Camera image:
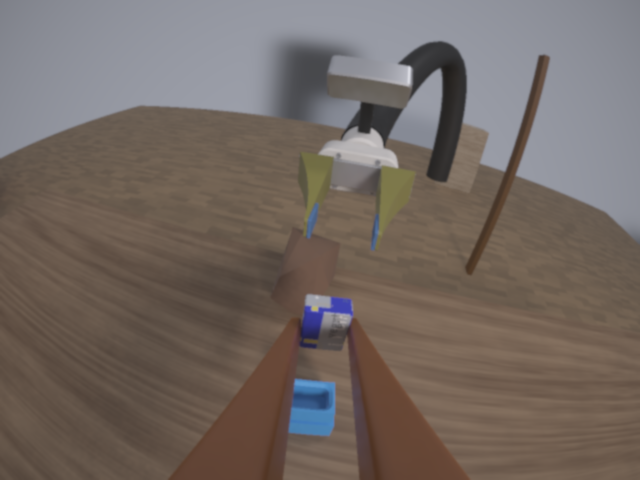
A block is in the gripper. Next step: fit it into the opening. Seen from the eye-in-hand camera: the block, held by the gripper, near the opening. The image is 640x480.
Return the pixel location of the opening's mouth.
(309, 395)
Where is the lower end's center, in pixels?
(320, 341)
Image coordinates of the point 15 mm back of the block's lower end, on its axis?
(325, 320)
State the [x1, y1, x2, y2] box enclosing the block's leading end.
[299, 331, 340, 351]
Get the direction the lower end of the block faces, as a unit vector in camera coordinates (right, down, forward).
[-0.14, 0.83, 0.54]
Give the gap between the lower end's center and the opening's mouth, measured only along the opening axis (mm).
56.0
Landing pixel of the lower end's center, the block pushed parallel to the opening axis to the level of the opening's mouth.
(307, 395)
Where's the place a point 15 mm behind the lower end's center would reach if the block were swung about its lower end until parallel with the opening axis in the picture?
(325, 320)
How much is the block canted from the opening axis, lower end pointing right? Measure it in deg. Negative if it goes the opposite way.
0
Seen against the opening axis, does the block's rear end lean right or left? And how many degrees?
0°
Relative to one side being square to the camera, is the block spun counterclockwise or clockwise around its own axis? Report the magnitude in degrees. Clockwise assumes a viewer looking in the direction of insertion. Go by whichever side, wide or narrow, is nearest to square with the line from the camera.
9° counterclockwise
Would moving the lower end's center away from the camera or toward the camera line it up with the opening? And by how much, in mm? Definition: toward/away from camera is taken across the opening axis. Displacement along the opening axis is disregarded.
0.2 mm away
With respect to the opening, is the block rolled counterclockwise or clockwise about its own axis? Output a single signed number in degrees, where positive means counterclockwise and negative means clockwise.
0
